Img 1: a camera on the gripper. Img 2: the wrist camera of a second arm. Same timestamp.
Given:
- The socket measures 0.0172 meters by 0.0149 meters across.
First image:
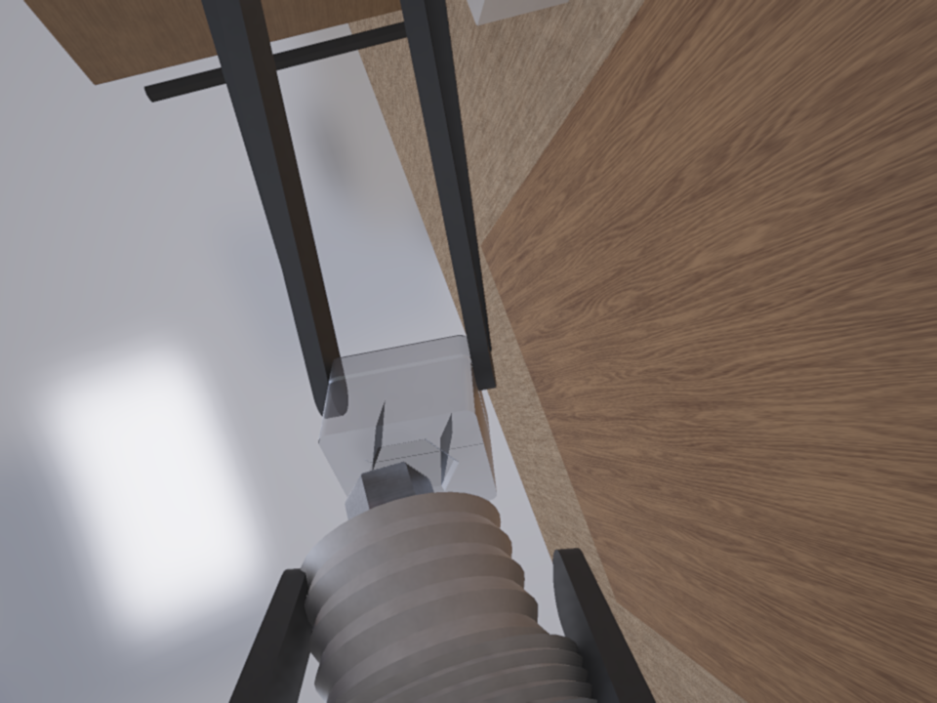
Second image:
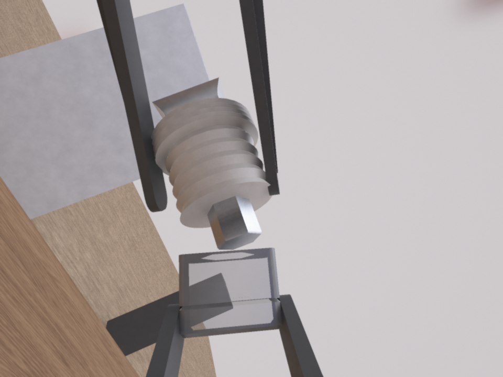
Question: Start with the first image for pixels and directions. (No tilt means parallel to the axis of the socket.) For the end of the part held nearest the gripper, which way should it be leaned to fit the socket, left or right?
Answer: left

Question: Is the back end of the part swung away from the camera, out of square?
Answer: Yes

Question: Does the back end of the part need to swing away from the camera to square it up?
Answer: No

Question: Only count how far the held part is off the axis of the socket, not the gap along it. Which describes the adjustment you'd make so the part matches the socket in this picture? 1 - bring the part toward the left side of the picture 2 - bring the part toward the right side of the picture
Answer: 2

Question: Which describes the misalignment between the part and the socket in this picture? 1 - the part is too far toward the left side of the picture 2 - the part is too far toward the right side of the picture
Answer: 1

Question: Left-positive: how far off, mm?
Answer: 4.9 mm

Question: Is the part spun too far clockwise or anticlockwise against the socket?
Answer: clockwise

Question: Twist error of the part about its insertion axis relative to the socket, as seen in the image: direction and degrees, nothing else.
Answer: clockwise 9°
